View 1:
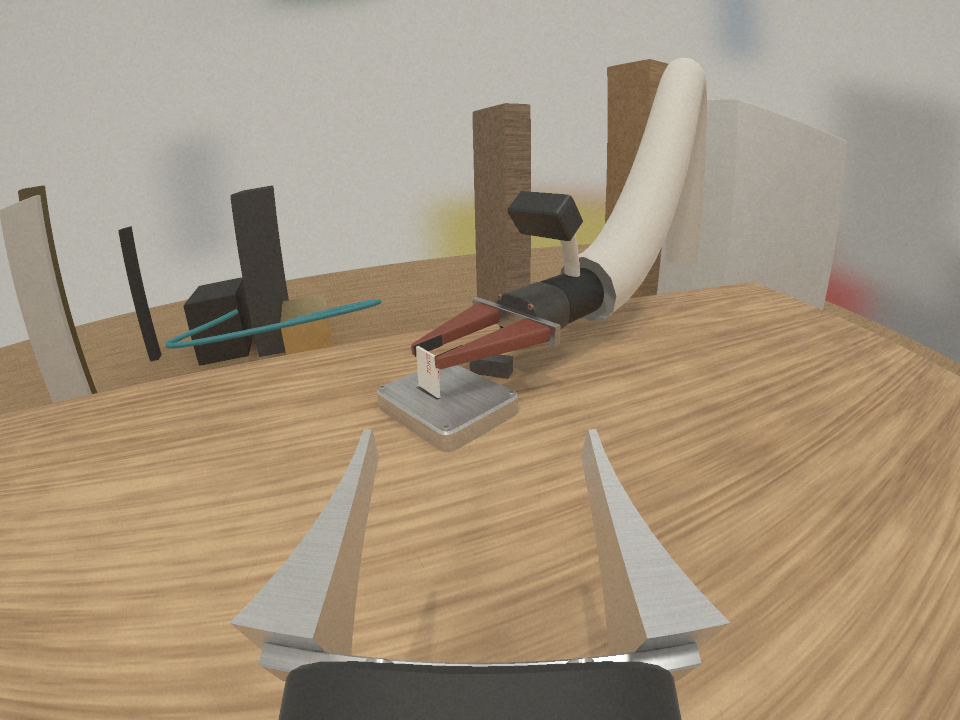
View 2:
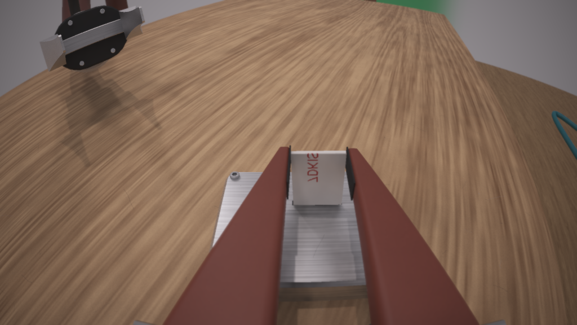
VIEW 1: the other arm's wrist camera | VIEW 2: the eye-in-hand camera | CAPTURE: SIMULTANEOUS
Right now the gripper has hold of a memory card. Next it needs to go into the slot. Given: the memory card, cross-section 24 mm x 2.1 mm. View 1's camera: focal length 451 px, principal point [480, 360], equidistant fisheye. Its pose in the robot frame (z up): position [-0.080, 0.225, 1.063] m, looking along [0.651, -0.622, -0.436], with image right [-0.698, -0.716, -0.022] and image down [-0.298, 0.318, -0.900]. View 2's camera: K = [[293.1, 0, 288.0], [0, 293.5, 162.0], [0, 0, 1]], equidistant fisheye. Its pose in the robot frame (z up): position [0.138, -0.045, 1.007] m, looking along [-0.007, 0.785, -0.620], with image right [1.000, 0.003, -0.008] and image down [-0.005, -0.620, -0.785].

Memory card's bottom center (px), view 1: [429, 391]
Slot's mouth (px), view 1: [427, 392]
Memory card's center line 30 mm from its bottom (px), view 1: [427, 354]
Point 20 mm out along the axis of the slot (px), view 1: [425, 368]
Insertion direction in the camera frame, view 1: [0.02, 0.90, 0.44]
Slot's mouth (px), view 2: [317, 202]
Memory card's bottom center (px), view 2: [317, 203]
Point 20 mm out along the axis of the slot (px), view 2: [319, 172]
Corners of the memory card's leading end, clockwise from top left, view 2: [293, 202], [341, 201], [341, 204], [293, 205]
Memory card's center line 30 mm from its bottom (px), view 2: [318, 155]
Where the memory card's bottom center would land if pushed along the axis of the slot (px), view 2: [317, 204]
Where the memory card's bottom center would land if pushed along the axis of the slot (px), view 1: [429, 392]

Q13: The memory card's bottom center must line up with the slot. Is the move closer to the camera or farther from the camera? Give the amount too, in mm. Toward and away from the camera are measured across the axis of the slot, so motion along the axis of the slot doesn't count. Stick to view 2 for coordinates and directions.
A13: Farther, 1 mm

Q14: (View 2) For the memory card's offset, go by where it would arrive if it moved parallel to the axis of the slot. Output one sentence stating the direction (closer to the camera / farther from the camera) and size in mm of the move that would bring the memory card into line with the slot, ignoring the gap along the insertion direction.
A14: Move it 1 mm farther from the camera.

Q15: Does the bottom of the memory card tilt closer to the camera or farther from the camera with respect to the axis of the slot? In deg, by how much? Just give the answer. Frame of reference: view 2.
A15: 0 deg
